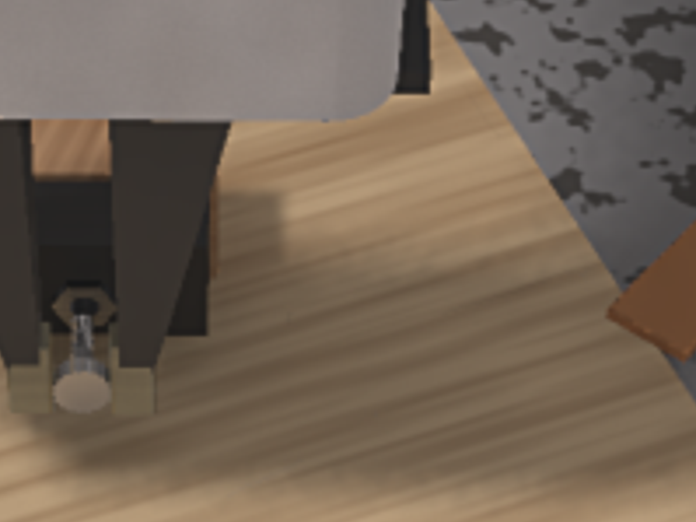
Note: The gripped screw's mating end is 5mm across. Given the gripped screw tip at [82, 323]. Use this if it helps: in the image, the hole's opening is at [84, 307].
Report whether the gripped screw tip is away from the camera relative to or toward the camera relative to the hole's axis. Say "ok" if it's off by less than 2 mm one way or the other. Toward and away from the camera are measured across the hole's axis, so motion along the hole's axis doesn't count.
away

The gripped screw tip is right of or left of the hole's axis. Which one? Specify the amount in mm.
0 mm

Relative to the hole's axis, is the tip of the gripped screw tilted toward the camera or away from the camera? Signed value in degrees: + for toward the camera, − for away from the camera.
-5

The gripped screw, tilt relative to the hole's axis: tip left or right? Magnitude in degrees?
left, 2 deg
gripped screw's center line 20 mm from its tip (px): [82, 391]
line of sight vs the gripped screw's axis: 43 deg
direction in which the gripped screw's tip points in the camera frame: [-0.01, -0.72, 0.69]
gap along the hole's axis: 1 mm
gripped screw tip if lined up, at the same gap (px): [84, 312]
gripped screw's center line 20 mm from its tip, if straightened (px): [77, 397]
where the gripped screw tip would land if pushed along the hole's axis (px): [82, 318]
